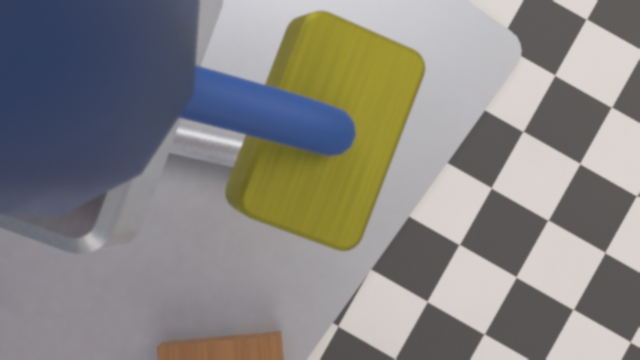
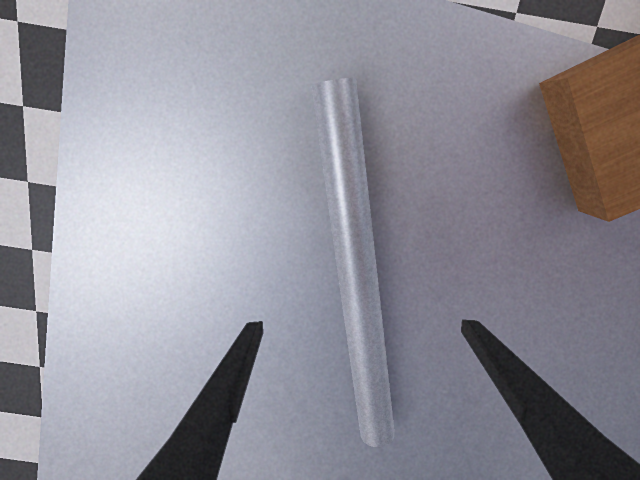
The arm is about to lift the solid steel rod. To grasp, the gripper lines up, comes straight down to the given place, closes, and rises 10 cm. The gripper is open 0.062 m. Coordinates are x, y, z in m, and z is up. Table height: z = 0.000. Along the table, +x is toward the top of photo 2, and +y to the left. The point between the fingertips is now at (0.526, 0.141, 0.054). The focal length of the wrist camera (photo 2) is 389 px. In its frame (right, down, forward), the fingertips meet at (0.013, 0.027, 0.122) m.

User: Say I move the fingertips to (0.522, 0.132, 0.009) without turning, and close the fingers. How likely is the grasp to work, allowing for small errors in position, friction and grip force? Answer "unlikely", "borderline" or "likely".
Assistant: borderline

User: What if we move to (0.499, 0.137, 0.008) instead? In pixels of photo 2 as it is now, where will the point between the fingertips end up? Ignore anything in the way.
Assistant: (360, 328)

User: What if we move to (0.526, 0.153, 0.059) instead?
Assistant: (325, 334)

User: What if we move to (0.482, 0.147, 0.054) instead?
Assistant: (340, 438)
